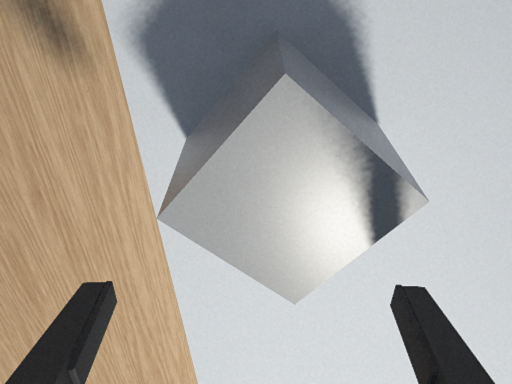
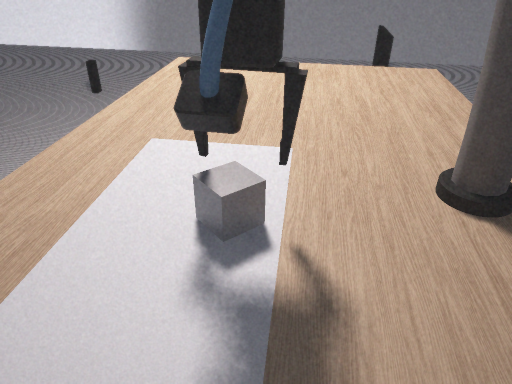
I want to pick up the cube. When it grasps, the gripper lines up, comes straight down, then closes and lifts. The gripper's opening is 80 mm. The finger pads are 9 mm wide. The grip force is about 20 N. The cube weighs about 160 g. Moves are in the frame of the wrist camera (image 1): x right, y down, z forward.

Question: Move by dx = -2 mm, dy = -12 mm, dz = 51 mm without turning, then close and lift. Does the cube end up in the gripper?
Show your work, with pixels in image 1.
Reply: Open fingertips: [154, 232] and [345, 234]
Their height above the table: 19 mm
Way in: clear.
The fingers overlap it by 37 mm from their tips.
They meet a corner or a slope.
That's too steep for friction to hold.
Answer: No.
